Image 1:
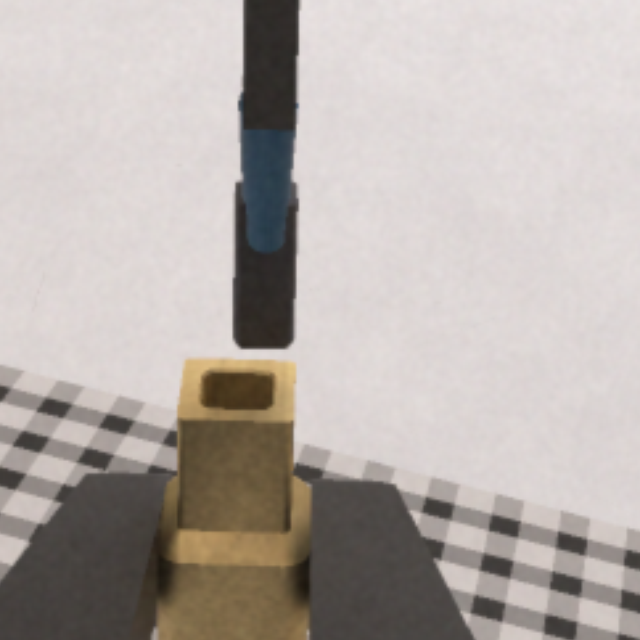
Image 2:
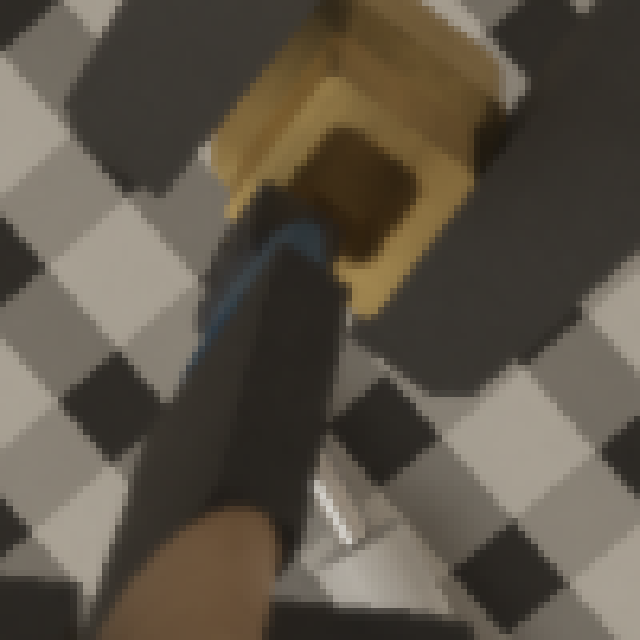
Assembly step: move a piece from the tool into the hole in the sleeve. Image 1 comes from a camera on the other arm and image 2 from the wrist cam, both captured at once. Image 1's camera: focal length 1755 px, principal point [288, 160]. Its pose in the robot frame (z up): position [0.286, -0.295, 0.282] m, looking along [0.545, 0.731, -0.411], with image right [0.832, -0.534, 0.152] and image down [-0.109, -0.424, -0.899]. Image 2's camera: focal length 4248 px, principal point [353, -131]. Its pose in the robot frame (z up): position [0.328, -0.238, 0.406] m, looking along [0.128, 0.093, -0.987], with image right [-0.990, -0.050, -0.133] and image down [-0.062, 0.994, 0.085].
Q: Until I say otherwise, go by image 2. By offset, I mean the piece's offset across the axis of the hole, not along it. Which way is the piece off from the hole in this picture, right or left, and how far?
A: Left, 3 mm
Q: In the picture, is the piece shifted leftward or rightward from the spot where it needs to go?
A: It's shifted leftward.
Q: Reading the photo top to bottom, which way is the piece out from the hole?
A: Toward the bottom
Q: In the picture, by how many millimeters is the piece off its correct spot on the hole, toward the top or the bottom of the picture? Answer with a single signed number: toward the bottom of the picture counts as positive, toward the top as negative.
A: +1 mm
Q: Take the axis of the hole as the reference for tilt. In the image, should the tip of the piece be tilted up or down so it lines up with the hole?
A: down
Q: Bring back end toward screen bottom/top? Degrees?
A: Toward screen top, 2.1°
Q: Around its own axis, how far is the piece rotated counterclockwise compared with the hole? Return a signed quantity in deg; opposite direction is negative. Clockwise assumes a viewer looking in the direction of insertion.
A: 2.7
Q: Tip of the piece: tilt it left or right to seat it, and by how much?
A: Left by 1.6°
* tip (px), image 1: [263, 337]
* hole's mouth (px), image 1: [237, 388]
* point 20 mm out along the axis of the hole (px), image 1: [241, 143]
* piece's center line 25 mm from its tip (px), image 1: [270, 18]
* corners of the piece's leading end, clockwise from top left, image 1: [237, 325], [288, 325], [289, 349], [237, 349]
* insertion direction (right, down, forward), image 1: [-0.02, 0.91, 0.42]
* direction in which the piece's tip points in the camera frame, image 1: [-0.03, 0.93, 0.37]
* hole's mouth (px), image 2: [350, 196]
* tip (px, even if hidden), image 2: [280, 238]
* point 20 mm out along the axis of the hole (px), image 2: [336, 309]
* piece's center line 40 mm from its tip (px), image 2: [201, 544]
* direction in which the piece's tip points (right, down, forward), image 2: [0.06, -0.20, 0.98]
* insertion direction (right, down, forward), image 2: [0.03, -0.16, 0.99]
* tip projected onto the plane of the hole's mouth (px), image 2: [283, 223]
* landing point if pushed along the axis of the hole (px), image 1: [262, 369]
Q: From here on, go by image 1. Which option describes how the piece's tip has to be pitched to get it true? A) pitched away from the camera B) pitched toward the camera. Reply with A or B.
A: A
